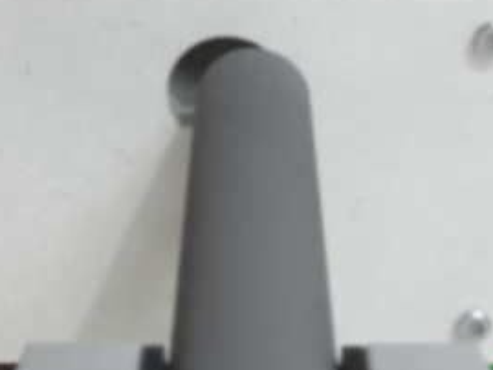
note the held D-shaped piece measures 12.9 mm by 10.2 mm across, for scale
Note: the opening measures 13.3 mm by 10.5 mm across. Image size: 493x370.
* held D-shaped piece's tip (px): (252, 102)
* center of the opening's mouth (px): (226, 94)
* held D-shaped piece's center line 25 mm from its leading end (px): (252, 198)
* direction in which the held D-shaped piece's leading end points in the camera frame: [0.00, -0.38, 0.92]
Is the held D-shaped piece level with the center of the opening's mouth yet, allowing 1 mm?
yes
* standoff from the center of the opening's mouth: 0.2 mm
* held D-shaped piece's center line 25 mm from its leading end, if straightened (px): (251, 194)
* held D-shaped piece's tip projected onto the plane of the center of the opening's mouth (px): (252, 101)
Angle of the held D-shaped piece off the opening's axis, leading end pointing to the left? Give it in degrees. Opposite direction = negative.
0
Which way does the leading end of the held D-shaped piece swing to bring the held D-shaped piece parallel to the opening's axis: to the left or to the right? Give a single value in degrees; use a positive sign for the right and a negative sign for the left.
0
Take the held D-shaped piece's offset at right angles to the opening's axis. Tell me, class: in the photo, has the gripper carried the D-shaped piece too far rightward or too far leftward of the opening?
It has carried it too far rightward.
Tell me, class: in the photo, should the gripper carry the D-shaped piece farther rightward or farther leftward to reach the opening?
It should carry it farther leftward.
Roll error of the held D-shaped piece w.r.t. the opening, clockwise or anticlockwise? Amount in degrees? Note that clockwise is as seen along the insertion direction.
1° clockwise
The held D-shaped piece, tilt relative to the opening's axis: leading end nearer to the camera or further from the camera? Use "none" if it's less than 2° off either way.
none
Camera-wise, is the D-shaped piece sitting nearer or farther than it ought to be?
farther
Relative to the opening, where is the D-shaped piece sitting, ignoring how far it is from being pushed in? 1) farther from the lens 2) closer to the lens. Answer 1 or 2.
1
